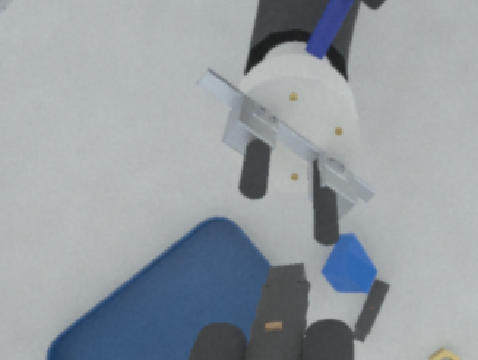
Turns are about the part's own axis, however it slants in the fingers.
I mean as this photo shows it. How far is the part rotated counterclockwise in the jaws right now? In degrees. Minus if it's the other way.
6
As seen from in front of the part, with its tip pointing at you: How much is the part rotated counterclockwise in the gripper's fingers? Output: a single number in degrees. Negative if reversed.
-6
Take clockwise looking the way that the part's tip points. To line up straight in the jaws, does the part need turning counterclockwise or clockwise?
Clockwise
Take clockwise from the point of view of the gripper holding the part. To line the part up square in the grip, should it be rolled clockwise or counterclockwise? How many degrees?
6° clockwise
